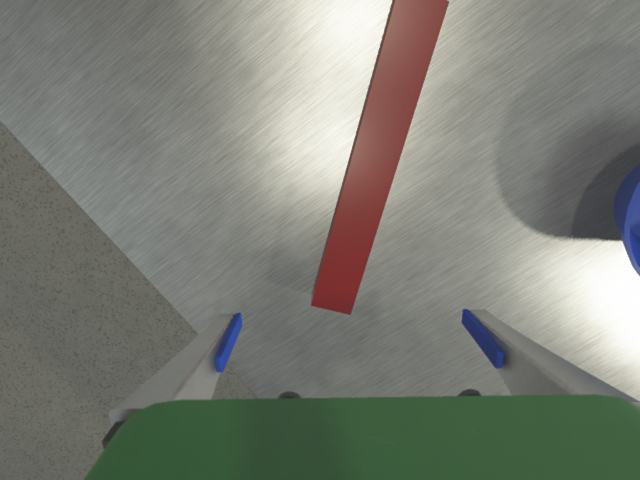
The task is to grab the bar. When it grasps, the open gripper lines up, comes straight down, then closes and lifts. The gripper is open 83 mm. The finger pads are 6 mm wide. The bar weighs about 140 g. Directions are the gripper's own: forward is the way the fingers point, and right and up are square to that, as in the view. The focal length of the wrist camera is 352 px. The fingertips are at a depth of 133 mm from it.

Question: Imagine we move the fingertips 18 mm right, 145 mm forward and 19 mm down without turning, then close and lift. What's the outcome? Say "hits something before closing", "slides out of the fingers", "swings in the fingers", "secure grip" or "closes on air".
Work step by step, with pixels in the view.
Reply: Open fingertips: [306, 247] and [412, 246]
Their height above the table: 10 mm
Way in: clear.
The fingers overlap it by 11 mm from their tips.
Width at the pads: 34 mm
Once gripped, the pads press on it about 10° from head-on.
Weight: about 140 g
Center of mass: [369, 170], 62 mm horizontally from the middle of where it's gripped
The pads can hold that.
Answer: secure grip
